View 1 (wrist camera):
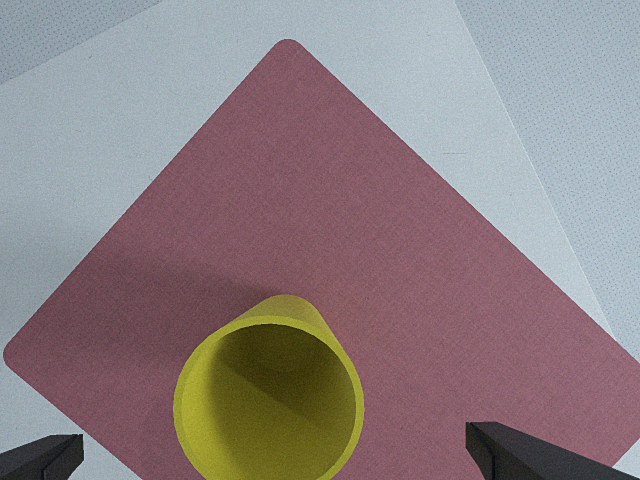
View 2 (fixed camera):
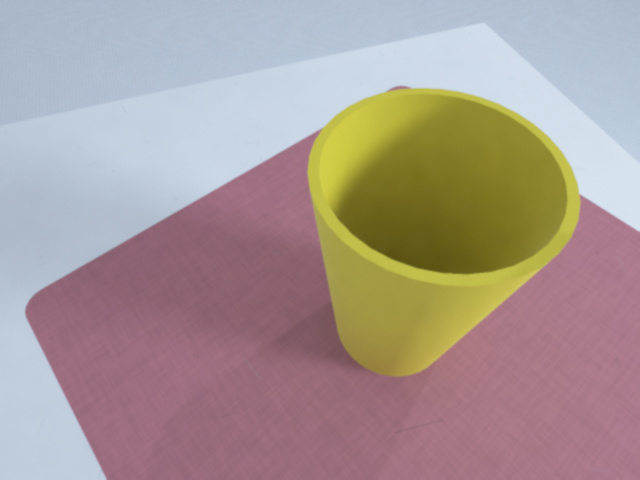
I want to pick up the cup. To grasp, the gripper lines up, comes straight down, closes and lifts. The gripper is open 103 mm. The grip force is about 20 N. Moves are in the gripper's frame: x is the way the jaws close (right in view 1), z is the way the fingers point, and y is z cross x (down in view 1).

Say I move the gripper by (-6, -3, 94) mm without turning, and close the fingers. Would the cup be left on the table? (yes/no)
no

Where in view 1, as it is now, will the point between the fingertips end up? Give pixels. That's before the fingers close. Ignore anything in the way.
(279, 332)

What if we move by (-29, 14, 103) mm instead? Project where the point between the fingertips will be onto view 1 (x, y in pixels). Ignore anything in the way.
(236, 362)
